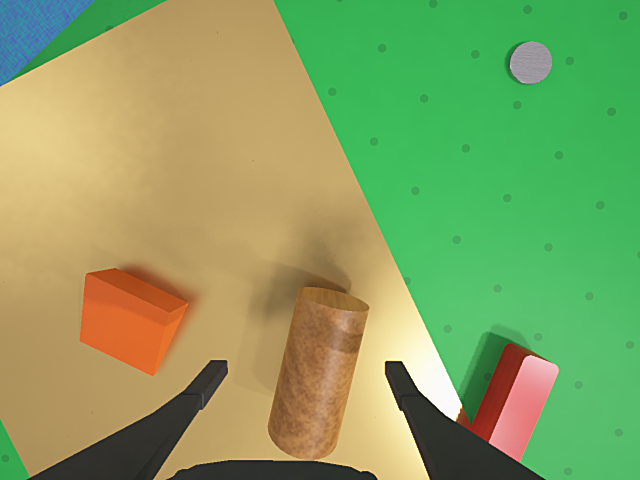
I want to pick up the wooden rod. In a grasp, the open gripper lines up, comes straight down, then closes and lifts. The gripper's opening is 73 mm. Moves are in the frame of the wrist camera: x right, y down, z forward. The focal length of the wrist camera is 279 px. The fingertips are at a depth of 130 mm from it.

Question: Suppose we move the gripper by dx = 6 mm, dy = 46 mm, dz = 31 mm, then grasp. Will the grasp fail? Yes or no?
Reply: Yes

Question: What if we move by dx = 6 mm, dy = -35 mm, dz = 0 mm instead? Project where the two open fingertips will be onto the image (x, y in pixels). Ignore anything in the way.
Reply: (240, 293) and (397, 292)

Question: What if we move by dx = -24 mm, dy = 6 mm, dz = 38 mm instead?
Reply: (208, 348) and (329, 348)

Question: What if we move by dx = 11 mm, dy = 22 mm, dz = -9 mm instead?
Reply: (246, 426) and (414, 427)
